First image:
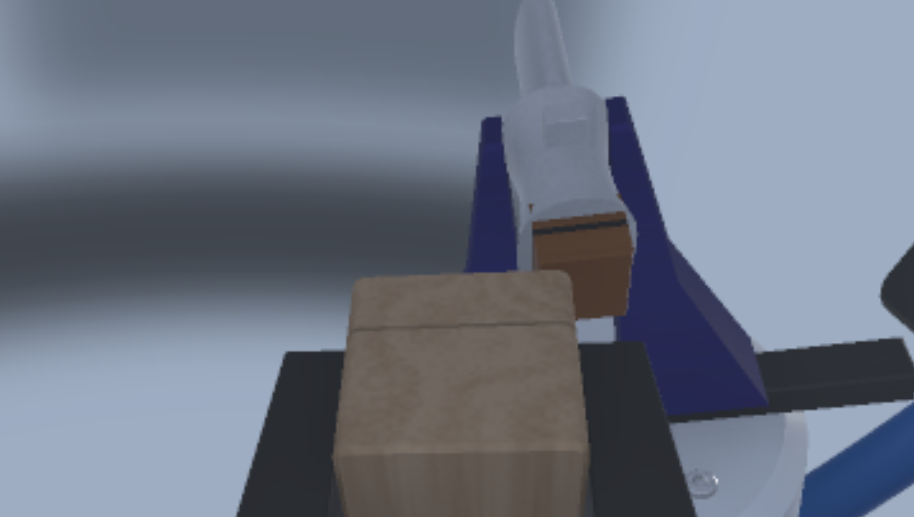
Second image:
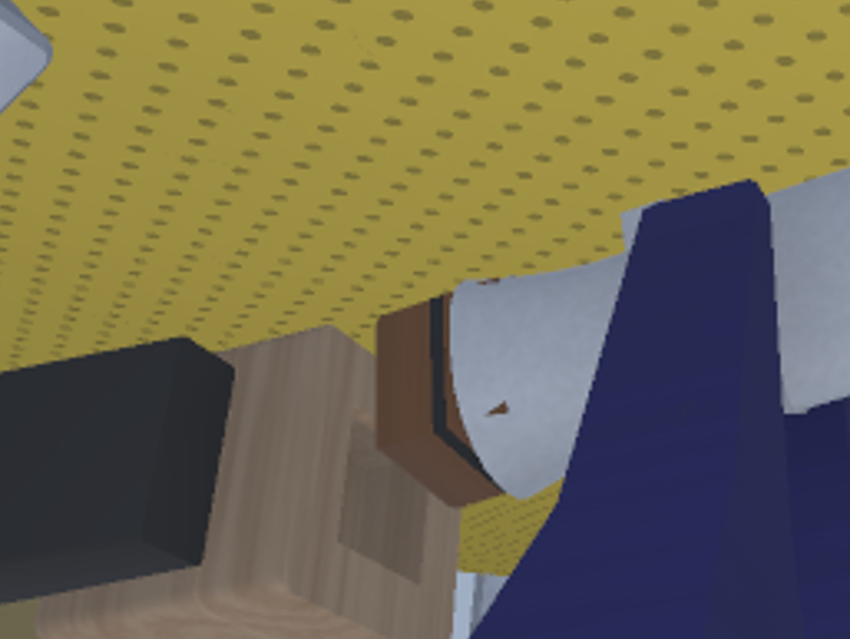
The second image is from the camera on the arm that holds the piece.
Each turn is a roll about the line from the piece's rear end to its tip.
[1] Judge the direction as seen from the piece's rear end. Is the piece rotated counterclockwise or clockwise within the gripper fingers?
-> Counterclockwise

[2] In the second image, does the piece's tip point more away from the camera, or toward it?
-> Away

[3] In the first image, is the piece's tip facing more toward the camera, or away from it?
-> Toward

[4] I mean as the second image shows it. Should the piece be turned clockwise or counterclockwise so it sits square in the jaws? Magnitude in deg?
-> Clockwise, 5 degrees

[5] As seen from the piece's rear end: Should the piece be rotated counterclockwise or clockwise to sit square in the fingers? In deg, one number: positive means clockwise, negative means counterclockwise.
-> 5

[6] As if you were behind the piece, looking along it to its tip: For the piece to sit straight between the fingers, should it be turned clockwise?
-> Yes
